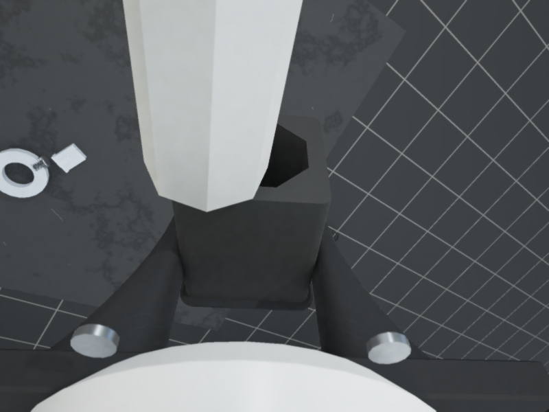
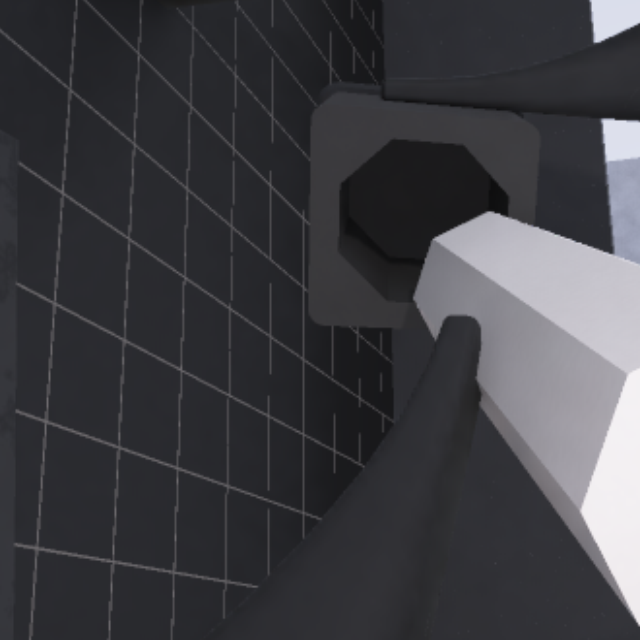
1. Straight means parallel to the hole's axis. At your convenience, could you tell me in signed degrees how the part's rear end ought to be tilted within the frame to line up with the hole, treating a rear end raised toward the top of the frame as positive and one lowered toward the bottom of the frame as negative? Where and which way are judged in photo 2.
-5°
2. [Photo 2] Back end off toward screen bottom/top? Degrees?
Toward screen top, 5°
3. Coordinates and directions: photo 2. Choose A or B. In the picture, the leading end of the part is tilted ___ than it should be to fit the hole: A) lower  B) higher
A
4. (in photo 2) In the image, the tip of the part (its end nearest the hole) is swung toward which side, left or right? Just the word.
left
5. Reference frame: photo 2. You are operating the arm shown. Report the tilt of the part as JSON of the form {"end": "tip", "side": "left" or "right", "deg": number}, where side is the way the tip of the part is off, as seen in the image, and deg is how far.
{"end": "tip", "side": "left", "deg": 6}
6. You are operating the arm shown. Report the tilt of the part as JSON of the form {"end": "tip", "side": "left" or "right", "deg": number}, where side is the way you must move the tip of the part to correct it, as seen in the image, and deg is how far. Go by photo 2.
{"end": "tip", "side": "right", "deg": 6}
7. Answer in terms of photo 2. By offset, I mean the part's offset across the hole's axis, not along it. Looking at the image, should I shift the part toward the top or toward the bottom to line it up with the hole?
Shift it toward the top of the image.
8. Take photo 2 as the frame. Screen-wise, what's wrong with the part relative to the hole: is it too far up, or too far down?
It's too far down on the screen.
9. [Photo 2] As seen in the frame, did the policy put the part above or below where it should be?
Below
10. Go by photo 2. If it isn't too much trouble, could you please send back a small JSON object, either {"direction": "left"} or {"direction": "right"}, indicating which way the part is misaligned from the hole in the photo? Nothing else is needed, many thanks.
{"direction": "right"}
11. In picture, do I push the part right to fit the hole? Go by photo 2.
No
